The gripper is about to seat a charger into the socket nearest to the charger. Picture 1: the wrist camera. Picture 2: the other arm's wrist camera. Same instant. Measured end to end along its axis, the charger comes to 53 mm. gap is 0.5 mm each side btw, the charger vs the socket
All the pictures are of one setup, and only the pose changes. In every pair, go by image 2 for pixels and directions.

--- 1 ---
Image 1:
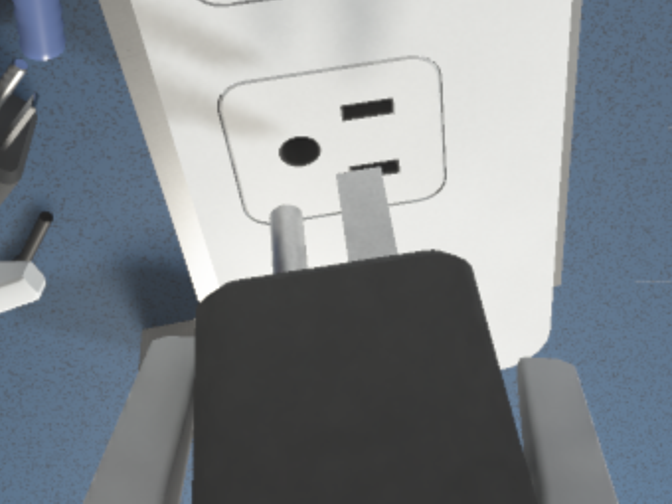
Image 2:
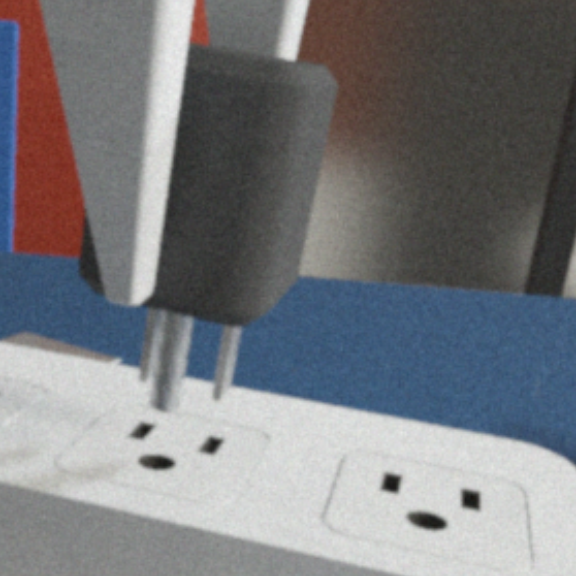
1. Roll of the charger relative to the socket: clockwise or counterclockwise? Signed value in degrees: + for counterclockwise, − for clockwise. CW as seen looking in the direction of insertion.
0

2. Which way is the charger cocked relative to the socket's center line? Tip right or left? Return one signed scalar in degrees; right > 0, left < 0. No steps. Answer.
-3

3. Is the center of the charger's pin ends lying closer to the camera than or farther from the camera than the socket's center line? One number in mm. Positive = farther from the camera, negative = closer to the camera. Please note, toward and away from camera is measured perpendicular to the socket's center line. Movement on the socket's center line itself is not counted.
-3.1

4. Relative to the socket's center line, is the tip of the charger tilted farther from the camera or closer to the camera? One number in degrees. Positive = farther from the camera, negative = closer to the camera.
1

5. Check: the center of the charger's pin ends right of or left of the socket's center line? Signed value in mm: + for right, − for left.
0.3
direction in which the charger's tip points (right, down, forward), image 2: [-0.15, 0.91, 0.38]

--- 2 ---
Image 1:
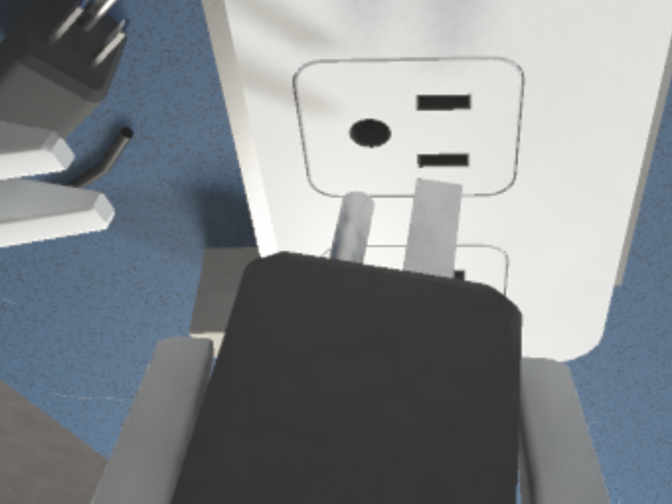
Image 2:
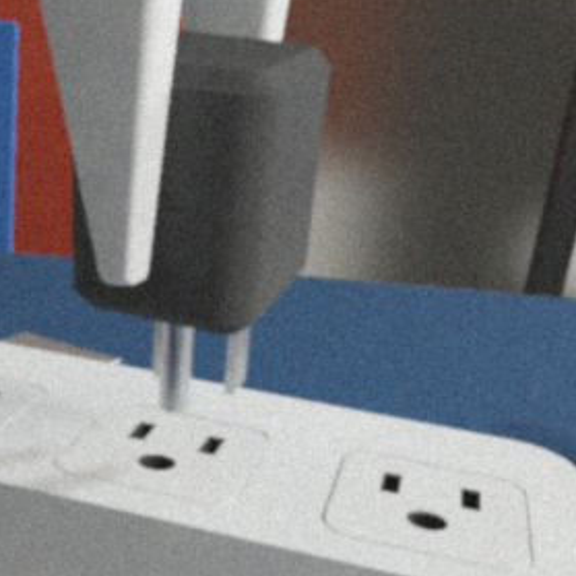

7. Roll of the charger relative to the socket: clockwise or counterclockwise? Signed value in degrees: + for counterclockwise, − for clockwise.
-5

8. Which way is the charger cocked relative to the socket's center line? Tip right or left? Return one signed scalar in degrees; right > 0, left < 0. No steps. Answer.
2

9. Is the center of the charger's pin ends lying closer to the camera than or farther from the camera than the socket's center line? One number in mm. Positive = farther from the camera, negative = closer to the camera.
-2.1

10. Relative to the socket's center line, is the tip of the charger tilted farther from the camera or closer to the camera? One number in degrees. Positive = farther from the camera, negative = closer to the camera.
7

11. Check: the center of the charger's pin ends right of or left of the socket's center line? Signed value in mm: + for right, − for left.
2.3
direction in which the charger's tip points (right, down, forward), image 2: [-0.05, 0.88, 0.48]

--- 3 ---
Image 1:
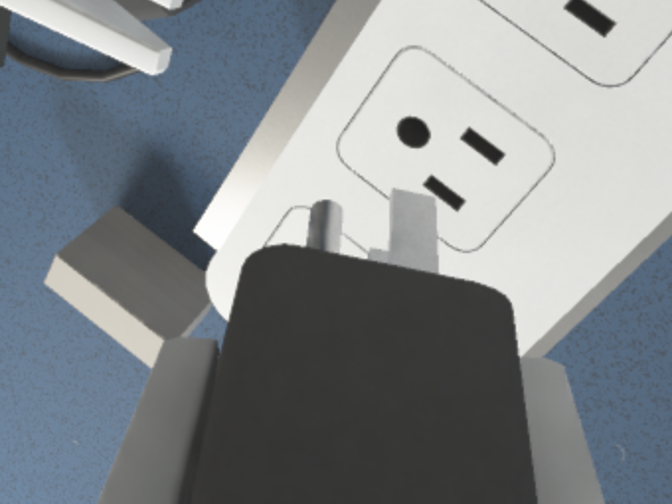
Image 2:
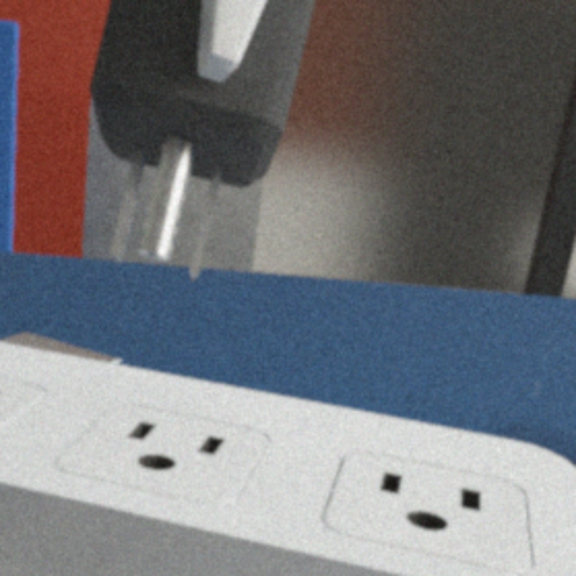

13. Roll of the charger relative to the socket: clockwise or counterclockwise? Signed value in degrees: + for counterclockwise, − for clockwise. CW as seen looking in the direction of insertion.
14

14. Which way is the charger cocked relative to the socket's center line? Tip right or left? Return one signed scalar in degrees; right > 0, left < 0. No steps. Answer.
-8

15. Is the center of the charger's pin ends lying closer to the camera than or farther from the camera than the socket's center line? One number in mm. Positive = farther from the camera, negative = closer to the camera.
-2.8

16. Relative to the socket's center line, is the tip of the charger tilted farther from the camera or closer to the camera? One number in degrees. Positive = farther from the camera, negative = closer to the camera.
-22

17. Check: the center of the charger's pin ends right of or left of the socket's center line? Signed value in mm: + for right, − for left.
-4.9
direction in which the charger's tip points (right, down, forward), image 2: [-0.23, 0.97, -0.01]
